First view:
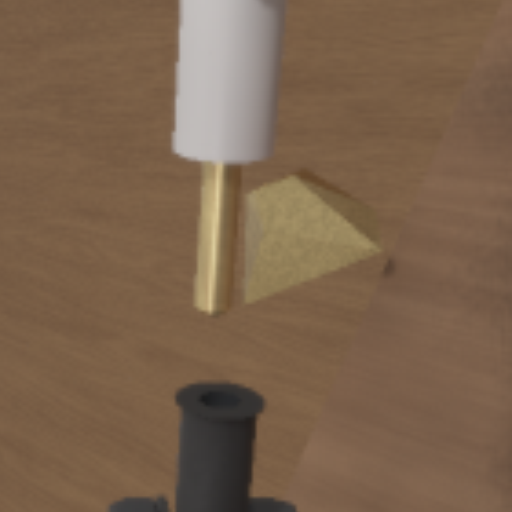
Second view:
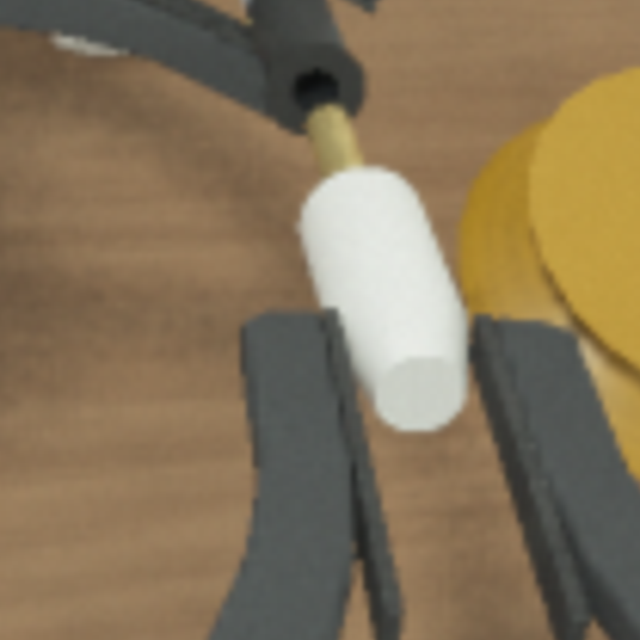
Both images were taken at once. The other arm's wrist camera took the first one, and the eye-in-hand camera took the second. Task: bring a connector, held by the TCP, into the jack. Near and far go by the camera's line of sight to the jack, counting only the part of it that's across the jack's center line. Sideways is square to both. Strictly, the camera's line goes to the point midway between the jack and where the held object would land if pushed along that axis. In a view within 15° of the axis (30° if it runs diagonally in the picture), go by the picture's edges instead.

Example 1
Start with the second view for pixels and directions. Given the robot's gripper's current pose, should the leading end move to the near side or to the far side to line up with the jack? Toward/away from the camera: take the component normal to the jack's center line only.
far side

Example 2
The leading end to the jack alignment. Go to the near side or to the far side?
far side
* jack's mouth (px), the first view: [219, 400]
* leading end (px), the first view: [212, 311]
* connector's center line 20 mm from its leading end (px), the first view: [225, 132]
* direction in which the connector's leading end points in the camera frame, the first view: [0.01, 0.93, 0.37]
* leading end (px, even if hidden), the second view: [326, 122]
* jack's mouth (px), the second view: [314, 90]
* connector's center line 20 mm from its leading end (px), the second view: [365, 234]
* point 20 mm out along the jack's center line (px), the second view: [350, 191]
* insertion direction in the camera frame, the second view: [-0.04, -0.43, 0.90]
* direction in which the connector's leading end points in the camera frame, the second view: [-0.04, -0.43, 0.90]
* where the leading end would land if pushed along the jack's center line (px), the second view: [306, 65]
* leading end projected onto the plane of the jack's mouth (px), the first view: [206, 408]
